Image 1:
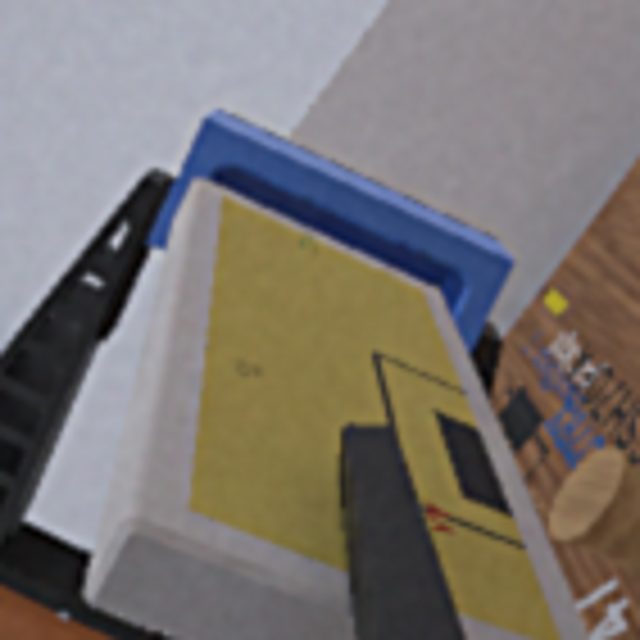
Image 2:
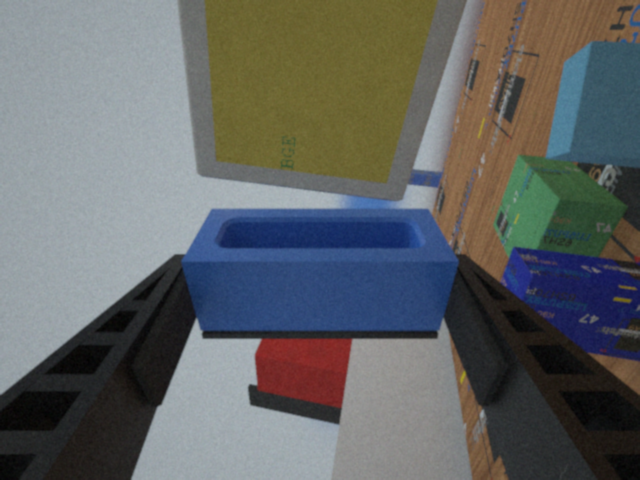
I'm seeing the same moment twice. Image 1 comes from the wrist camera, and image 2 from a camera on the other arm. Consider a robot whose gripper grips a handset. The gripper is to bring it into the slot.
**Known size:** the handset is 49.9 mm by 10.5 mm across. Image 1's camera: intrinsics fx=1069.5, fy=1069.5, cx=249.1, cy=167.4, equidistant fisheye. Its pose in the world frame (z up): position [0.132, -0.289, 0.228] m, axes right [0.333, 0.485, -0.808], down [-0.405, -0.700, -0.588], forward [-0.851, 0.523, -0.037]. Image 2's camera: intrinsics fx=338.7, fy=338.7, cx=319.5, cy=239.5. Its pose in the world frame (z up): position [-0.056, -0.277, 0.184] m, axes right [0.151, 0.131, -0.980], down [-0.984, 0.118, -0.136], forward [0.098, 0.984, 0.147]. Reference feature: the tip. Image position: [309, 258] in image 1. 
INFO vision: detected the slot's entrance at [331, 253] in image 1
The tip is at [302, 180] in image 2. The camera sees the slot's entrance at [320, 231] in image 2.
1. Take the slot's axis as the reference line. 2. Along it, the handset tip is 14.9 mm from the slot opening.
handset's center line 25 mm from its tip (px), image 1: [316, 311]
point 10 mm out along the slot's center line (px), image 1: [331, 264]
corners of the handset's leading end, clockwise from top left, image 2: [210, 160], [394, 184], [398, 201], [200, 176]
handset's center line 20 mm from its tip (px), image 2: [310, 98]
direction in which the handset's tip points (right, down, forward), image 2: [-0.12, 0.78, 0.62]
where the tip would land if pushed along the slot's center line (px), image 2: [303, 231]
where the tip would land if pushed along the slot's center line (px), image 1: [311, 243]
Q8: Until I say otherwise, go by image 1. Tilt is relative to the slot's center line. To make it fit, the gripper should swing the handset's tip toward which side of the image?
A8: Right
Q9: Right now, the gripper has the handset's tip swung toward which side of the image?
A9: Left
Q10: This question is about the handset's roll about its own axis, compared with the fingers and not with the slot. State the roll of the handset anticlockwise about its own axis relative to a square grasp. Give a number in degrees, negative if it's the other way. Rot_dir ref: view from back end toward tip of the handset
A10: -24
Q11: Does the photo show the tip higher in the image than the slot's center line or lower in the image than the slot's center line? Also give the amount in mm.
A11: higher, 1.9 mm
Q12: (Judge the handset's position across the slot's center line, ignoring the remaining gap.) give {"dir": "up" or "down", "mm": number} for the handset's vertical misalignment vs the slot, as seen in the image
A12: {"dir": "up", "mm": 1.9}
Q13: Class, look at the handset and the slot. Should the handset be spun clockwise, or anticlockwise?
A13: anticlockwise
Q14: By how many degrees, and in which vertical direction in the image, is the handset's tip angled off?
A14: 8° up
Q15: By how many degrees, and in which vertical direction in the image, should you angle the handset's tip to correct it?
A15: 8° down
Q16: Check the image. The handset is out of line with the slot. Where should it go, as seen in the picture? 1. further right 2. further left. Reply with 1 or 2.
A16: 1
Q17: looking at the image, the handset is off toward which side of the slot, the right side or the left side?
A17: the left side
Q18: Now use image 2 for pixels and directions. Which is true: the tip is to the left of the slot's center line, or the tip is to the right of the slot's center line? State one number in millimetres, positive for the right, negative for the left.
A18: -4.4
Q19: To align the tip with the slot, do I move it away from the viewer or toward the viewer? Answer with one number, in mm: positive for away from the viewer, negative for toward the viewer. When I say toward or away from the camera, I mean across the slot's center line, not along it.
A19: -0.2
